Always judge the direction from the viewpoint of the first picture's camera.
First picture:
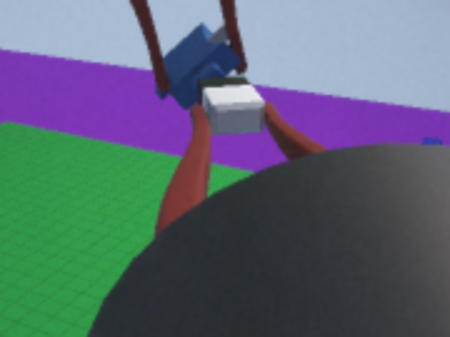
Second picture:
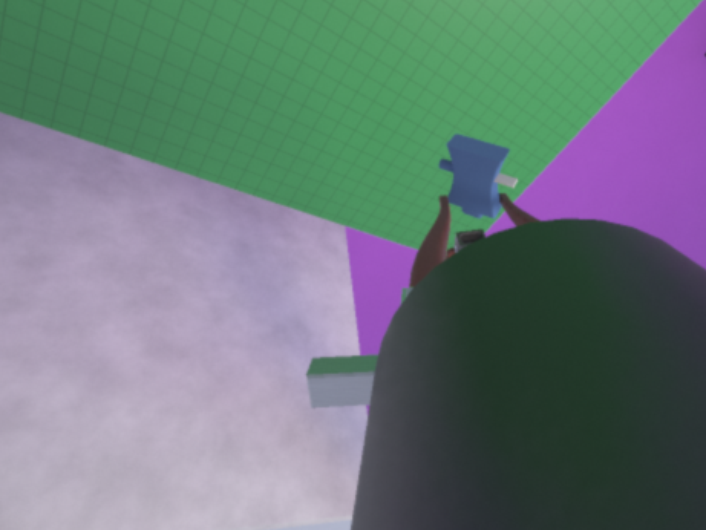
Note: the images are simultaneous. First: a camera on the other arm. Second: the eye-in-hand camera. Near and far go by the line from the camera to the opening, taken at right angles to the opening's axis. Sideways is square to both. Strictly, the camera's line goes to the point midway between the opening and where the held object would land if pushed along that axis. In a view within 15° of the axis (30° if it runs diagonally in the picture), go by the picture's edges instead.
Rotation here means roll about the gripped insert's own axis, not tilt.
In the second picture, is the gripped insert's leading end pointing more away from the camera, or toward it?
away
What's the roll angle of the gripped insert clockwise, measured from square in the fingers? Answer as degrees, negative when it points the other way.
-31
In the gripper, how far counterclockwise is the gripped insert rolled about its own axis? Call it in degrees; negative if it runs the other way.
31
